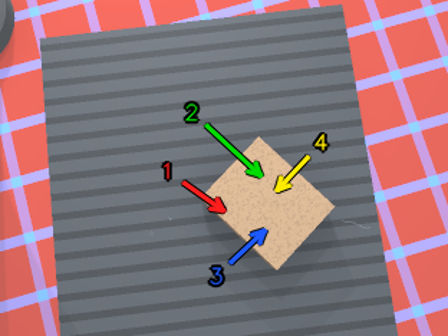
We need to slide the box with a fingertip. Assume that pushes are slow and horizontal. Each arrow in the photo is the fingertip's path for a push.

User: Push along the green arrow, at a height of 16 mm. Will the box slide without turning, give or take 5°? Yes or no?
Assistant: No
